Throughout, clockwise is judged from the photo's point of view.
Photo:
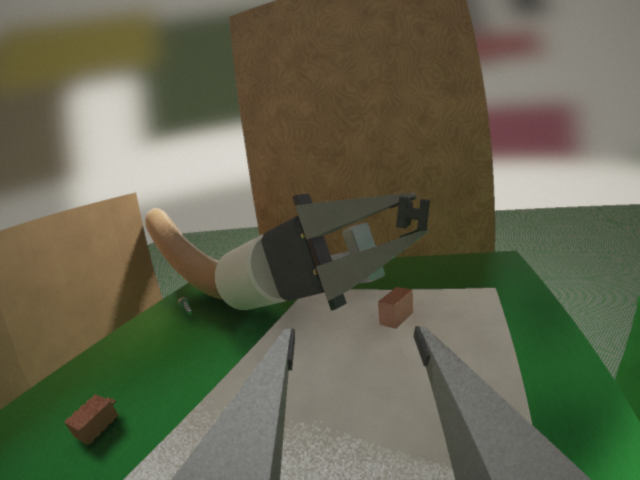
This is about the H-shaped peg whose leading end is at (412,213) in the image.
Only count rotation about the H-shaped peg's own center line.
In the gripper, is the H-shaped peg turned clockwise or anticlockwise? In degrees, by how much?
Clockwise, 27°
